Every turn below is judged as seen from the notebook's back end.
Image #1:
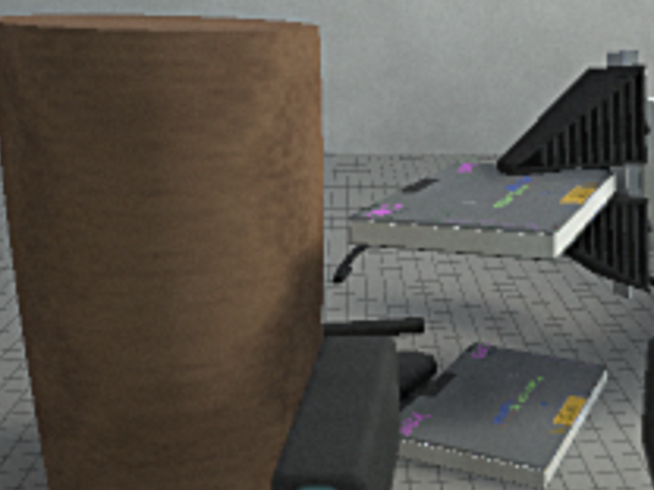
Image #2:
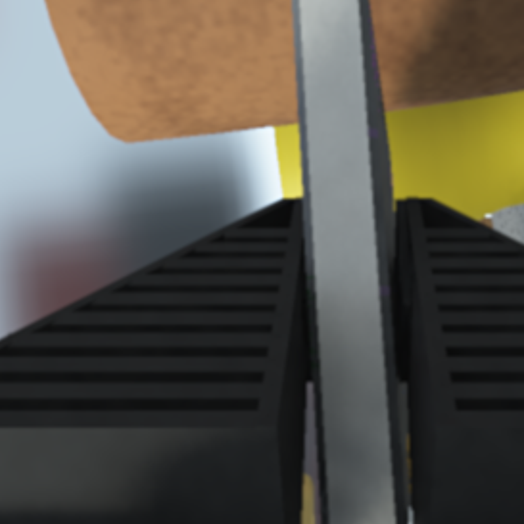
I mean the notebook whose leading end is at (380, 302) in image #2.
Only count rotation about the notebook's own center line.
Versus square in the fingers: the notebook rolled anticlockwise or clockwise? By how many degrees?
Anticlockwise, 3.8°
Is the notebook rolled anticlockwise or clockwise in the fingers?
Anticlockwise
